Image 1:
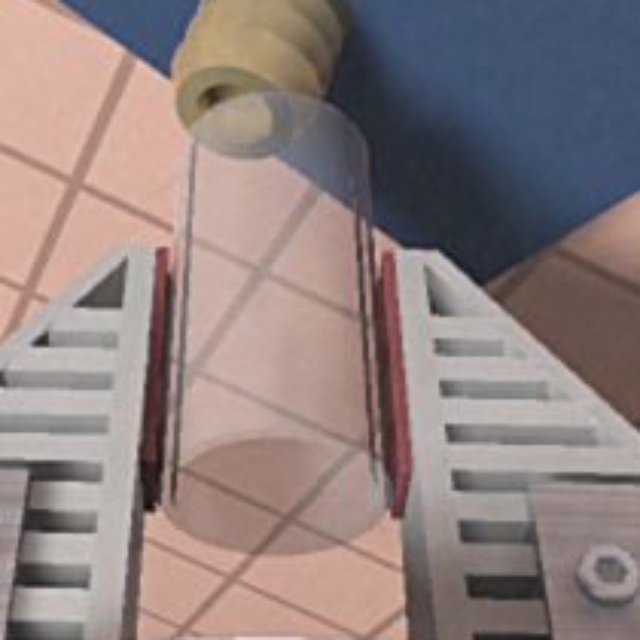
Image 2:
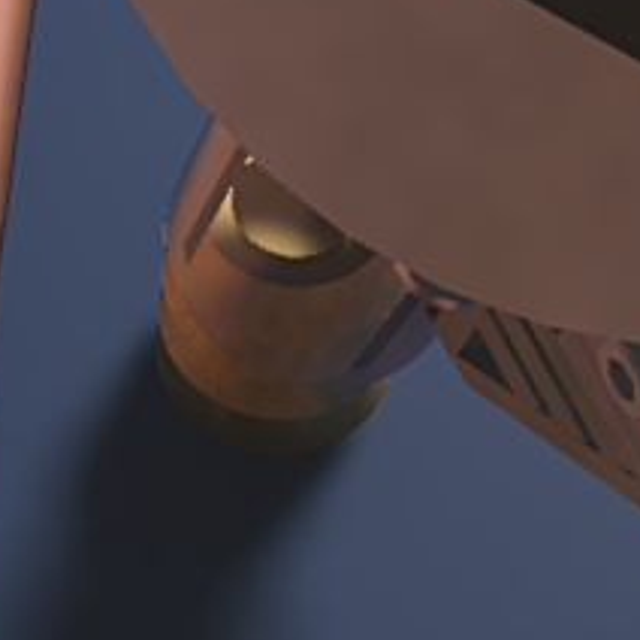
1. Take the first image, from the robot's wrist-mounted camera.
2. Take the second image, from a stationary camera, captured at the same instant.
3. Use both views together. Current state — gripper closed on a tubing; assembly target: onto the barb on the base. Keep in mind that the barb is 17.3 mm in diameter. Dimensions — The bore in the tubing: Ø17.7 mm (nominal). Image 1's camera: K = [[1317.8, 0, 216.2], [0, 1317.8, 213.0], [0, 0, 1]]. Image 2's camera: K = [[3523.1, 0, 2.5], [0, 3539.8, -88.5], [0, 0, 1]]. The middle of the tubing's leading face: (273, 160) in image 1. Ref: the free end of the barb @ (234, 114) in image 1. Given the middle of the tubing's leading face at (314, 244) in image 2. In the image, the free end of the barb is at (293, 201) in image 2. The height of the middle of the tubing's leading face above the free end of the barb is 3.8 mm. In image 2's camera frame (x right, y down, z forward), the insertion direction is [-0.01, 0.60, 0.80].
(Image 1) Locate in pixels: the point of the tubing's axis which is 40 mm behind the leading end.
(273, 482)
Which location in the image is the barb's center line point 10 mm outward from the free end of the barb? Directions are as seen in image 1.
(208, 177)
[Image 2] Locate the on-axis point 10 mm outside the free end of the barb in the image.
(305, 121)
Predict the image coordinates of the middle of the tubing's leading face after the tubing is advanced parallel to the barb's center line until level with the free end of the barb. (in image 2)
(310, 273)
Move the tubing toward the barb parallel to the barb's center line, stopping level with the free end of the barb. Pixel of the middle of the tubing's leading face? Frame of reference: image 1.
(281, 136)
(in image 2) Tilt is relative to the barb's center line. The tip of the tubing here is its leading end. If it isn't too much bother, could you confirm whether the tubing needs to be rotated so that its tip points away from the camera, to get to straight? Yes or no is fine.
No
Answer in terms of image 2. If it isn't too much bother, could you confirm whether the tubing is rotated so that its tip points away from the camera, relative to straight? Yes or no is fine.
Yes
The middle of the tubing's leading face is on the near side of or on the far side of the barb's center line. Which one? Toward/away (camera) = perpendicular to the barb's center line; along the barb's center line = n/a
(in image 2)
near side
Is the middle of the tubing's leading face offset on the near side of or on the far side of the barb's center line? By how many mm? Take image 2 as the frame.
near side, 5.5 mm
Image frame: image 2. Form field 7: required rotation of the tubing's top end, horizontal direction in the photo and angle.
Left, 9.1°
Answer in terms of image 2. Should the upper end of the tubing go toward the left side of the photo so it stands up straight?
Yes
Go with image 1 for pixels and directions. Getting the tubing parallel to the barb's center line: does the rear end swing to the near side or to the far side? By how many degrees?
far side, 4.1 degrees
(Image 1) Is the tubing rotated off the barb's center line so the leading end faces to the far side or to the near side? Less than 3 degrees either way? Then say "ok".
far side
